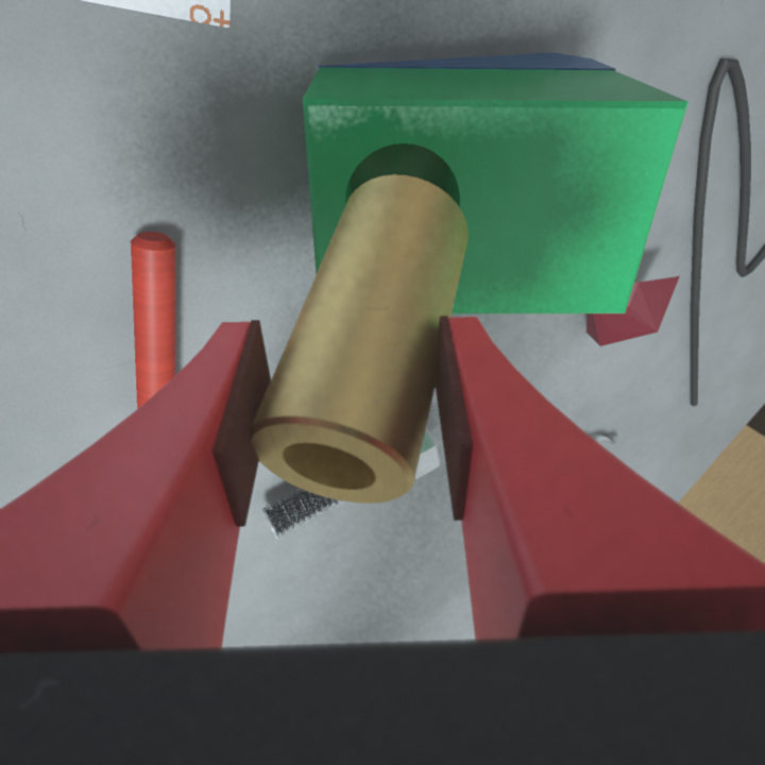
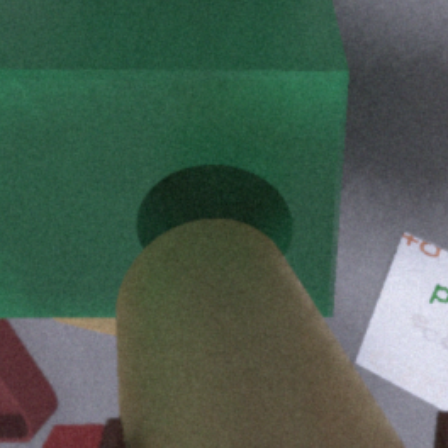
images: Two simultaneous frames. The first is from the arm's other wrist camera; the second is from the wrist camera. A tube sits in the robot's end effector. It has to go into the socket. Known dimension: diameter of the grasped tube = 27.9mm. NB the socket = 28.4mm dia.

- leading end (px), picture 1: (405, 230)
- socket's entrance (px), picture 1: (402, 204)
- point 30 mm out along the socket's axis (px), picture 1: (408, 254)
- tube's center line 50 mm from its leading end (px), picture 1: (343, 421)
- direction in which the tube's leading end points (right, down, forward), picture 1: [0.22, -0.80, 0.56]
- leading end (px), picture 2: (207, 304)
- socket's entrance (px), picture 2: (215, 229)
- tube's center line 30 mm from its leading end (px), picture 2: (247, 433)
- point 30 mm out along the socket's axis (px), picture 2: (197, 374)
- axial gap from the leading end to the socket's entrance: 1.7 cm
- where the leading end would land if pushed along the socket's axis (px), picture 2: (216, 229)
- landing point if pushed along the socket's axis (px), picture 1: (401, 203)
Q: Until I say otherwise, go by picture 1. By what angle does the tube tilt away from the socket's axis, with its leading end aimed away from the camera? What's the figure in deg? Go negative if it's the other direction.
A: -17
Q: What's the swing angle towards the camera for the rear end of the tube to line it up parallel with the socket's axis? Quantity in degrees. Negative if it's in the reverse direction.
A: 17
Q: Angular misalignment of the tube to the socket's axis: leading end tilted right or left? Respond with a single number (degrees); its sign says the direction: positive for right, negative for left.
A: 17
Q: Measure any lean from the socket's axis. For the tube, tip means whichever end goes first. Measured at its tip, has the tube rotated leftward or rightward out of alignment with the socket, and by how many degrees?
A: Rightward, 17°
